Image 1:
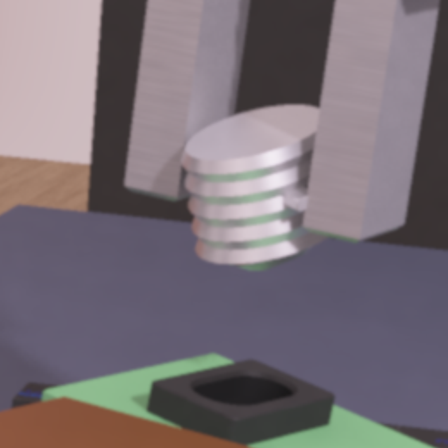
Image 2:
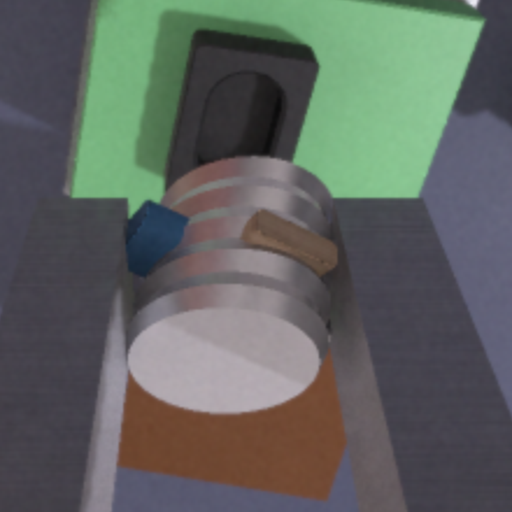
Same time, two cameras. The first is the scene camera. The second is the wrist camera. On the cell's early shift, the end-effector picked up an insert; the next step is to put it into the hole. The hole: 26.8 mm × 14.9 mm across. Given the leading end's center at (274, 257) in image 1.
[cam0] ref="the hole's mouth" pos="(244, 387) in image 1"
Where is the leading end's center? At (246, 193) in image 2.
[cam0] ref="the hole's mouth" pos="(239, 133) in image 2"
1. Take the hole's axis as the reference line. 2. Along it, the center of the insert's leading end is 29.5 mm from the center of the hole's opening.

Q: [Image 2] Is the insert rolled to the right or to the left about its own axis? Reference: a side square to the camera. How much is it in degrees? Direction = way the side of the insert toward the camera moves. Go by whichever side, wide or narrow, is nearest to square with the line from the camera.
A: 25.5 degrees right

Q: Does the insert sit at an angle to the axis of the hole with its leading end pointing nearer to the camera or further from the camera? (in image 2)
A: Nearer

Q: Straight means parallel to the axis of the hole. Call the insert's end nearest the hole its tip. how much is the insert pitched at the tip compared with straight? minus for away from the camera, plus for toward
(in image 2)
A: +13.7°

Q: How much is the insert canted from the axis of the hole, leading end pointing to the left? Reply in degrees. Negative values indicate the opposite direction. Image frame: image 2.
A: -14.9

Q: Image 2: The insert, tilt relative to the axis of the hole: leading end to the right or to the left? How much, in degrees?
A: 14.9 degrees right

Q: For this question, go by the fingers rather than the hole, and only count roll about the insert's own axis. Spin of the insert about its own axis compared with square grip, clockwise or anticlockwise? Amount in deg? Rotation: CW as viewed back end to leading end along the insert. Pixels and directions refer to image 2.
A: 29.1 degrees clockwise

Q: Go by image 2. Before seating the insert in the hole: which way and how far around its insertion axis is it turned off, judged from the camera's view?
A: clockwise 18.5°

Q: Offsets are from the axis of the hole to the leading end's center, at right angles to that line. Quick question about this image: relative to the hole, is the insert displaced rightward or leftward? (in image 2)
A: It's displaced leftward.

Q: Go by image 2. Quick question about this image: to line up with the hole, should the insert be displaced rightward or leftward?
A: It should be displaced rightward.

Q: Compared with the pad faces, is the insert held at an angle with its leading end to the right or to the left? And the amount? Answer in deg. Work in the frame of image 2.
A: 8.6 degrees right

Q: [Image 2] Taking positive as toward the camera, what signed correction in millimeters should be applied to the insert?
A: -7 mm

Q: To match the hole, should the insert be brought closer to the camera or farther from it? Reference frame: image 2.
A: Farther
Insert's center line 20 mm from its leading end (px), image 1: (262, 176)
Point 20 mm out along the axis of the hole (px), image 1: (260, 304)
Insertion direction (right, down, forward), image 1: [-0.11, 0.93, 0.35]
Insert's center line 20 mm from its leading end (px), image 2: (230, 298)
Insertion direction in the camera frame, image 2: [-0.07, -0.45, 0.89]
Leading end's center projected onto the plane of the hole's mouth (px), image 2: (230, 105)
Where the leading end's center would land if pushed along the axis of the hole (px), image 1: (249, 379)
